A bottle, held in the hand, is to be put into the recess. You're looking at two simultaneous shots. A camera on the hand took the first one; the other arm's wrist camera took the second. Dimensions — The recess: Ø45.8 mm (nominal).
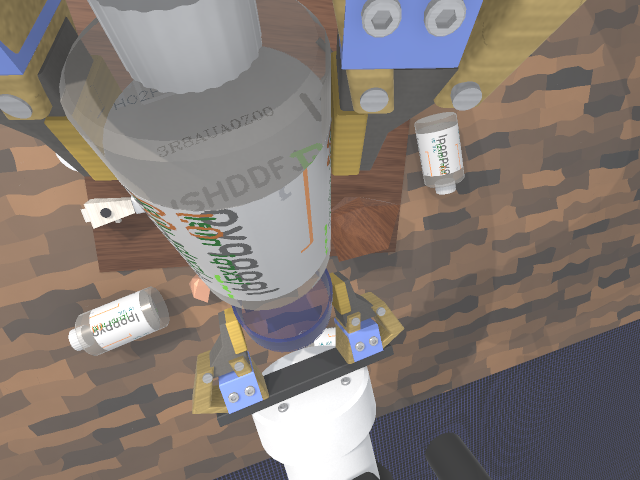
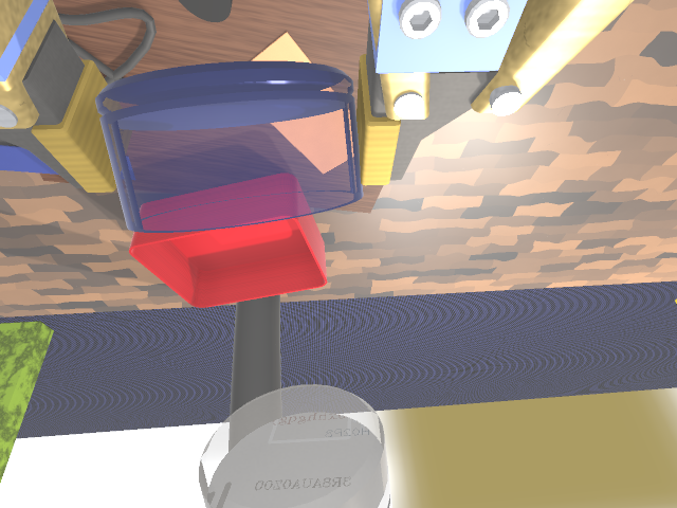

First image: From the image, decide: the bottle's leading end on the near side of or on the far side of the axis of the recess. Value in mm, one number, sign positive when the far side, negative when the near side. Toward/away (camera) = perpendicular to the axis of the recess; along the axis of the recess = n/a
-5
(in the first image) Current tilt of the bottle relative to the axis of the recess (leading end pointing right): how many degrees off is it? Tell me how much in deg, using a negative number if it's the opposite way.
0.9
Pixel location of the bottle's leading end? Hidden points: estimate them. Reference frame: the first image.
[265, 248]
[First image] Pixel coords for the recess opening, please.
[281, 290]
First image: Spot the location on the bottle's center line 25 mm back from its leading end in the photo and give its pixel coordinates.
[251, 208]
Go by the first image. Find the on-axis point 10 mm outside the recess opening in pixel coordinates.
[279, 283]
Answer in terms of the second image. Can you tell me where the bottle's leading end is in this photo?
[291, 434]
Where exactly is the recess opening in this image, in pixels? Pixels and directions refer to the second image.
[251, 206]
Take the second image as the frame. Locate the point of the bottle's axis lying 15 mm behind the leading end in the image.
[300, 483]
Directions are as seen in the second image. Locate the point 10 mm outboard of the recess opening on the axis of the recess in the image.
[258, 251]
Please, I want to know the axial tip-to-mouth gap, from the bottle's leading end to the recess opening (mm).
55
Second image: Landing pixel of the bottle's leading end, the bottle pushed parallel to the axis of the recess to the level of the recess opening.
[255, 209]
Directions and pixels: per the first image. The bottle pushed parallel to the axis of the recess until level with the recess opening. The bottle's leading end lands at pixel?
[281, 300]
